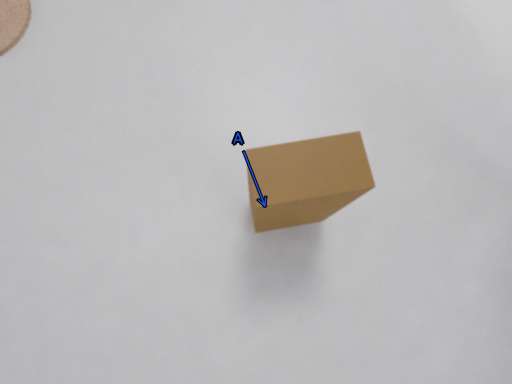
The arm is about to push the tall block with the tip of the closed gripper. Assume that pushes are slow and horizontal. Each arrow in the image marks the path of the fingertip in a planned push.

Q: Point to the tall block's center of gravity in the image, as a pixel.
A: (294, 195)
